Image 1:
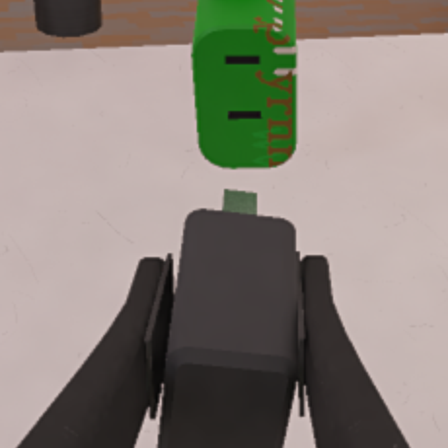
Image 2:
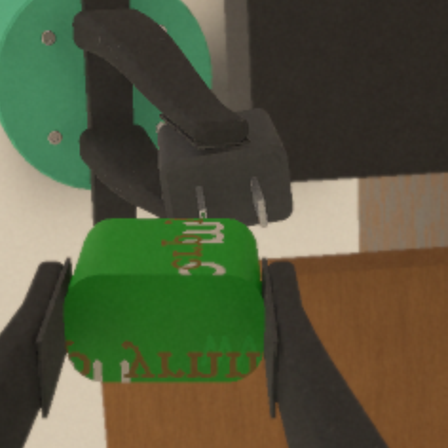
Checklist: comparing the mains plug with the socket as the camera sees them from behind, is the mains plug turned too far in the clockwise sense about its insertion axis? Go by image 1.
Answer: Yes

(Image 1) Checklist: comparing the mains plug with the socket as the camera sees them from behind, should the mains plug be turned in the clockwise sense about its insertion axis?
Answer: No

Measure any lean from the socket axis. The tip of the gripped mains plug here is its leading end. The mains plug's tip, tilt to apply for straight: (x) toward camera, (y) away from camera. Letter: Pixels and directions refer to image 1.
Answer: x

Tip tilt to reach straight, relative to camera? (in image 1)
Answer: 3.6° toward the camera.

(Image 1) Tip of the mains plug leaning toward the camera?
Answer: No

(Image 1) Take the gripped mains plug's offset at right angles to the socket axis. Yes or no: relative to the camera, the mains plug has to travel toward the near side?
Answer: Yes

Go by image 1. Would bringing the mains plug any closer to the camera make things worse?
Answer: No

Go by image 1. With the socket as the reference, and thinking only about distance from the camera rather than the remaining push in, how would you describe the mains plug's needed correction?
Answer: Closer to the camera

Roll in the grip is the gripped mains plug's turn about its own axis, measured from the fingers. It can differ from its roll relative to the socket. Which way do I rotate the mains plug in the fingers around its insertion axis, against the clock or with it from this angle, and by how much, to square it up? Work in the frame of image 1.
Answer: Against the clock, 8.8°

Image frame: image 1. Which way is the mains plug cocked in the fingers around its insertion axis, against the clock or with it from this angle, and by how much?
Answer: With the clock, 8.8°

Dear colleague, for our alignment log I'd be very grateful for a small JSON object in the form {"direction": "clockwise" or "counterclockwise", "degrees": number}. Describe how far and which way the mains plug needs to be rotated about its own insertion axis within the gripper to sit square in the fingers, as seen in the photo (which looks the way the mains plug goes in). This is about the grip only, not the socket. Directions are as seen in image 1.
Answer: {"direction": "counterclockwise", "degrees": 8.8}
